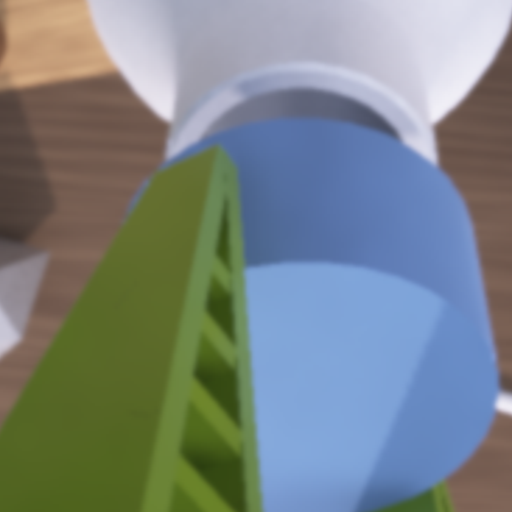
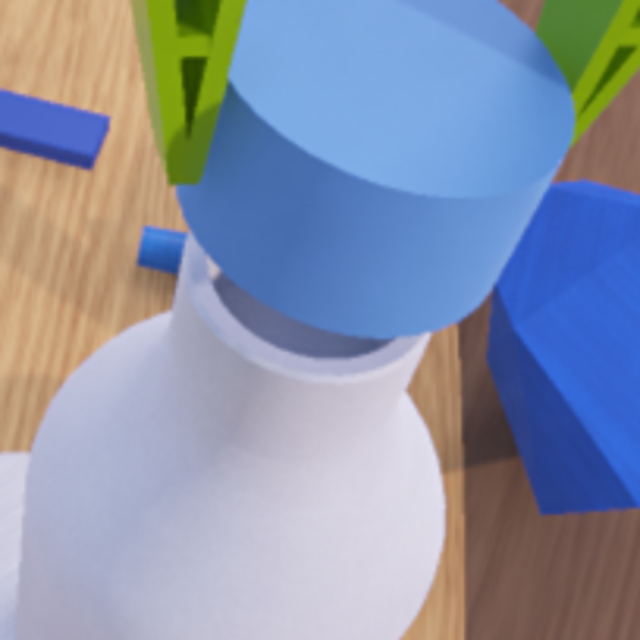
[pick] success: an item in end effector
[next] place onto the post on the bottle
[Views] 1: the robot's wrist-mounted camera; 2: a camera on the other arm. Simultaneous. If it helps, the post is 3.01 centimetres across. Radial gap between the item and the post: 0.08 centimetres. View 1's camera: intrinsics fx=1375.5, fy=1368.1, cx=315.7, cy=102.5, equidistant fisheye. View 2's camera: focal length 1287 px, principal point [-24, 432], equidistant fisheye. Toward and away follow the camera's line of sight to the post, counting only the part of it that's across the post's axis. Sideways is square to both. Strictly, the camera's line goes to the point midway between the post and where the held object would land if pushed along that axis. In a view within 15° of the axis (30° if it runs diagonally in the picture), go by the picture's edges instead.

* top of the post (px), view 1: [301, 181]
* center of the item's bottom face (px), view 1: [296, 257]
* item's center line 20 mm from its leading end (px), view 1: [301, 402]
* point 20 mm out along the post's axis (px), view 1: [300, 302]
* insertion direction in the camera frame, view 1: [-0.01, -0.55, 0.83]
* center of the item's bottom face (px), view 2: [342, 202]
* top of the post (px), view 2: [314, 271]
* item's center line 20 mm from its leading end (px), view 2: [396, 61]
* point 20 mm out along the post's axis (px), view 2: [353, 146]
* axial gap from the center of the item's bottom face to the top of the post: 12.2 mm
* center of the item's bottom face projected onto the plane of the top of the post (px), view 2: [318, 275]
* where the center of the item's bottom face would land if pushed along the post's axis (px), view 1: [297, 185]
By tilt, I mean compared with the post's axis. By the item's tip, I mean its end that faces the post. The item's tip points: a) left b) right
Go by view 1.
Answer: a
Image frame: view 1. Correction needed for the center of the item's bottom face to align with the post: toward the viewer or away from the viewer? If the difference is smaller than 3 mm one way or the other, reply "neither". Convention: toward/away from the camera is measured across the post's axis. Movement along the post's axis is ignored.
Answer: neither
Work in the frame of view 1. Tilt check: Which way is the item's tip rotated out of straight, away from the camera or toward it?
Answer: The tip is rotated 3° toward the camera.
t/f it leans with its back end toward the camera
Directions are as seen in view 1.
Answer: false
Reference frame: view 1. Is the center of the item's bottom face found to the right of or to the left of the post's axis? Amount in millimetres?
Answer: left, 0.5 mm
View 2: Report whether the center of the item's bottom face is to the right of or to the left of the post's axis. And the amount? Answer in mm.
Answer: right, 0.6 mm
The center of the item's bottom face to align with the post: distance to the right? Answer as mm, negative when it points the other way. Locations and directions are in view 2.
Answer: -0.6
